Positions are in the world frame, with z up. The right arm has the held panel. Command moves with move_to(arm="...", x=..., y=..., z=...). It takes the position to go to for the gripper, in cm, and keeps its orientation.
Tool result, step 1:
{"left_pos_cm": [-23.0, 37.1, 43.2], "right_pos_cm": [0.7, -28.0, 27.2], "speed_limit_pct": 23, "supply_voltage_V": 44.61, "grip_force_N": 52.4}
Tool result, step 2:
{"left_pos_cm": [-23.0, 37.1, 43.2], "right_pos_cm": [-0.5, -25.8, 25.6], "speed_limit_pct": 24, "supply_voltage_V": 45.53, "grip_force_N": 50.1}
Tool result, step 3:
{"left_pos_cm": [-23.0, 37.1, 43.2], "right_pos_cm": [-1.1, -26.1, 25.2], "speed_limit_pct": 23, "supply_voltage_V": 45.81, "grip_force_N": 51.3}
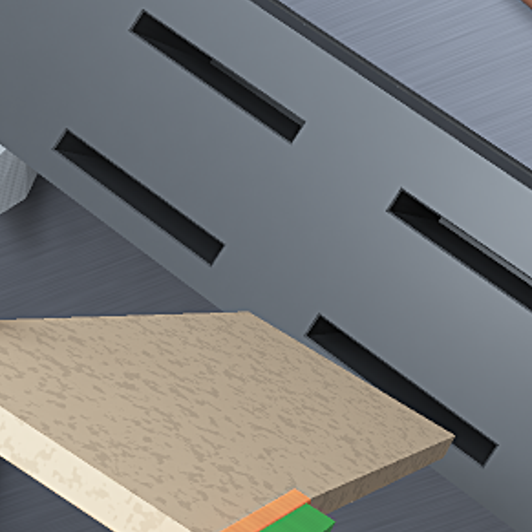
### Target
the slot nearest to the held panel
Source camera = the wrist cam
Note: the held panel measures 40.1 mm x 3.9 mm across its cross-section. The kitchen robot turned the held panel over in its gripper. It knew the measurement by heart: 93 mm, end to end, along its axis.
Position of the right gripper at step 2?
[-0.5, -25.8, 25.6]
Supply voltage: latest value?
45.81 V
